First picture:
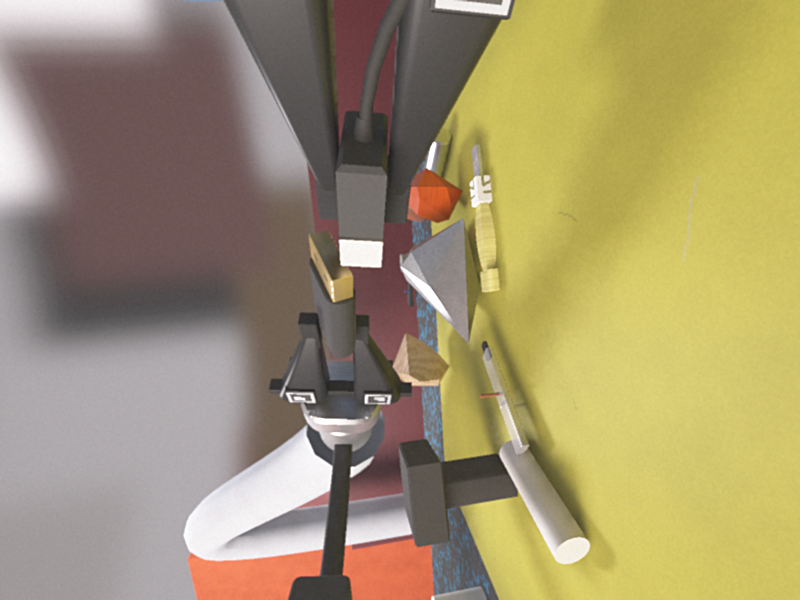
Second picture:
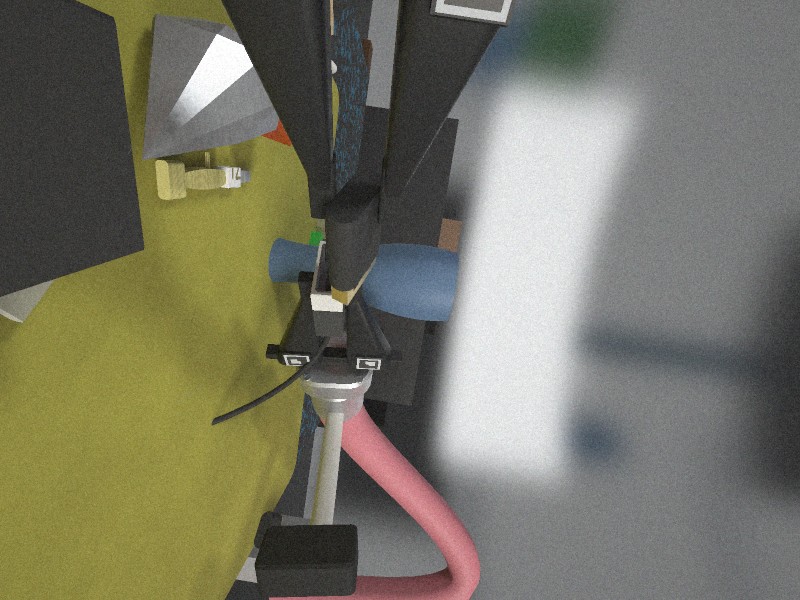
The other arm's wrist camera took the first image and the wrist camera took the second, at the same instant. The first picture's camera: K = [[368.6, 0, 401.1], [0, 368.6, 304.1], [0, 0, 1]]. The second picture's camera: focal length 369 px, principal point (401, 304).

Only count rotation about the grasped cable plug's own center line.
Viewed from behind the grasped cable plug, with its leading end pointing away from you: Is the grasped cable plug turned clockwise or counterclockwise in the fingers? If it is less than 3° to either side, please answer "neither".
Clockwise

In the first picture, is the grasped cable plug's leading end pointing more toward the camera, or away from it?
Toward
